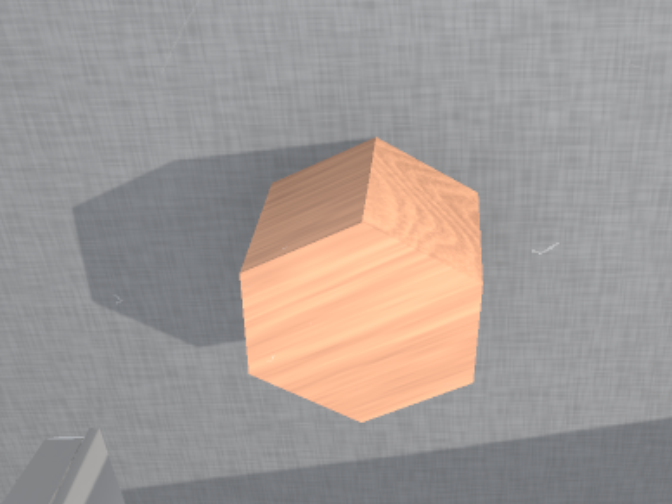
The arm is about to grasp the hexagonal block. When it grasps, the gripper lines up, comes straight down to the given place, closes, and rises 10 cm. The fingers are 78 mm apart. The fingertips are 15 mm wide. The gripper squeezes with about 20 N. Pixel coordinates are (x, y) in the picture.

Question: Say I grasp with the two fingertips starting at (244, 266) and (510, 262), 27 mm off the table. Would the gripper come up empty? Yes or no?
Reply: No
